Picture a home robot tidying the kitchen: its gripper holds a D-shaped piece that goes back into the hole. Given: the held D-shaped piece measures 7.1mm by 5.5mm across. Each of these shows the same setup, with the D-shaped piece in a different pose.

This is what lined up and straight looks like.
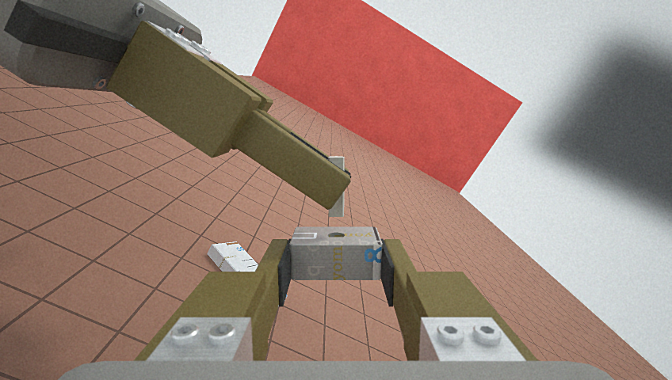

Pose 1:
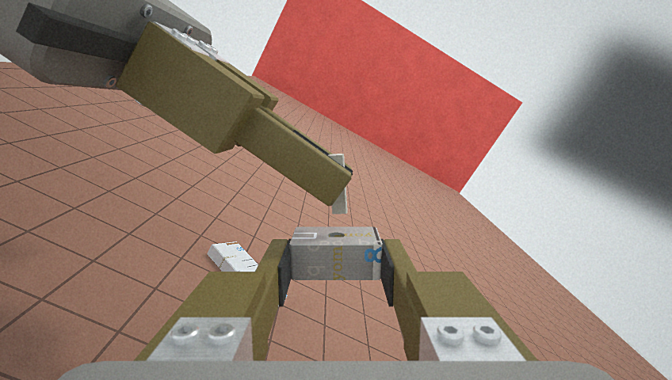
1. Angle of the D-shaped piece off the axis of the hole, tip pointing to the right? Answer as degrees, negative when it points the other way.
4

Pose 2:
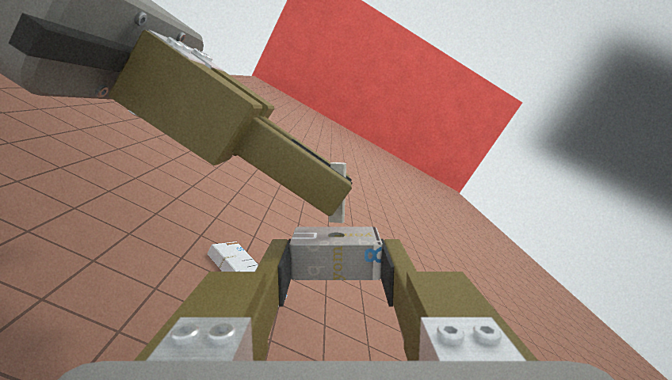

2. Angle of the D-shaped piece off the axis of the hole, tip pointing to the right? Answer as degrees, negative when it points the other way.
-2

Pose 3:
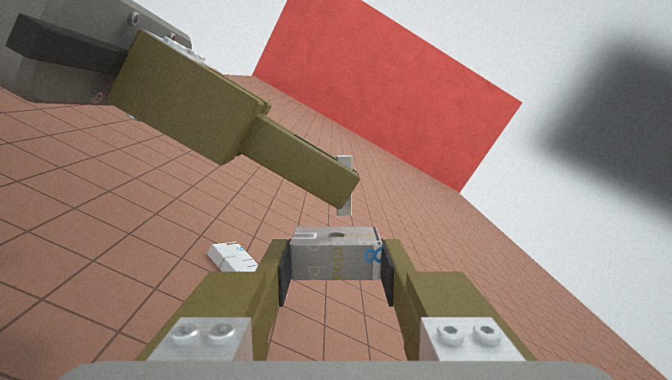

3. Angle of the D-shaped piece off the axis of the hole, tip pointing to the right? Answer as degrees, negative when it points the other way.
0

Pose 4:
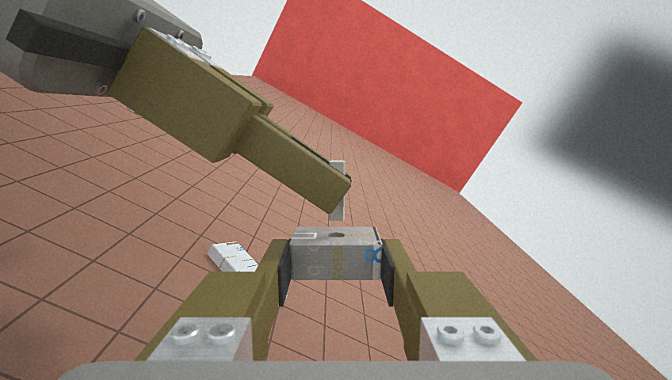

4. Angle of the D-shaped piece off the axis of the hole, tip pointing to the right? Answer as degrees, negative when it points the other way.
0

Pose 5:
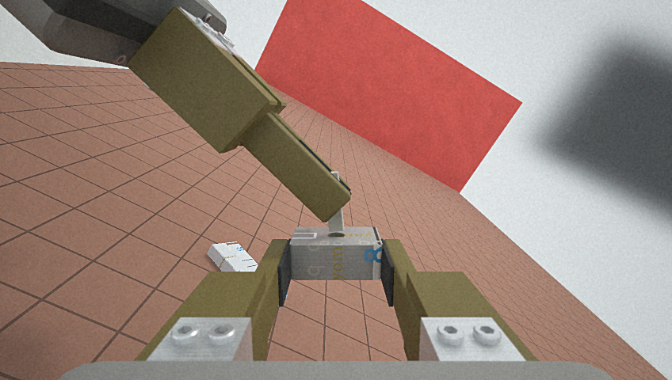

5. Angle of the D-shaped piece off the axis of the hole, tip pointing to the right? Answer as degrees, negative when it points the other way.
6

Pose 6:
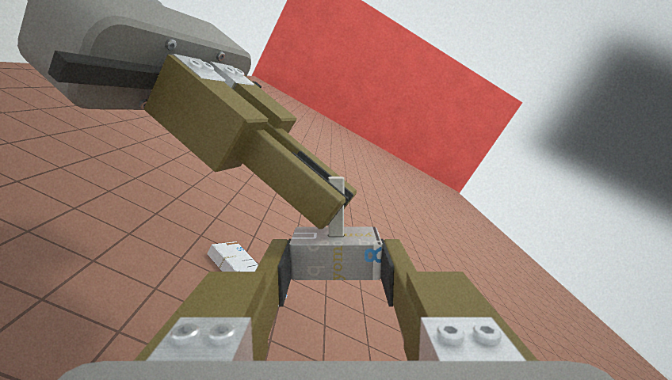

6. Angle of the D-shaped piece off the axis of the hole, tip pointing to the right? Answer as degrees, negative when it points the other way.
0

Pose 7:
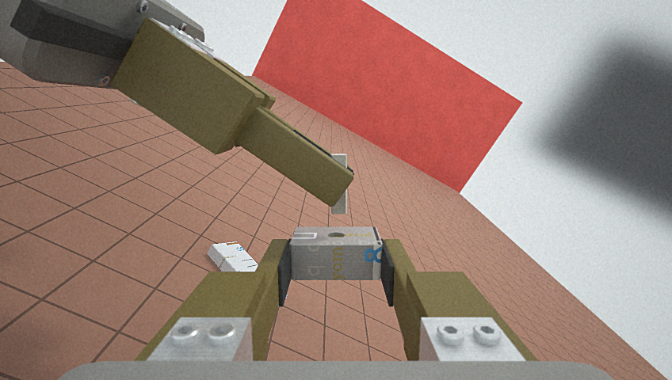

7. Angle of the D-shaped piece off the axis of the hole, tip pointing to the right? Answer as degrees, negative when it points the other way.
0
